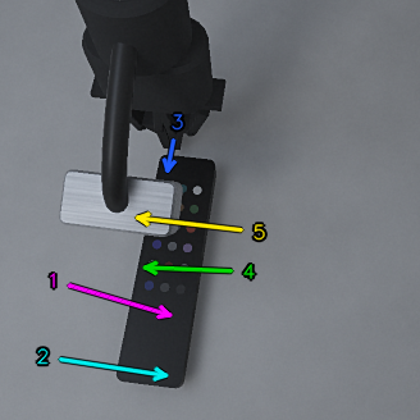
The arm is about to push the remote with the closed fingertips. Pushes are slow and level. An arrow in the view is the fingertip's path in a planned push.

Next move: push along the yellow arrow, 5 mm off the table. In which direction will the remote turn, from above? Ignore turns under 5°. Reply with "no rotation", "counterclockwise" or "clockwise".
counterclockwise
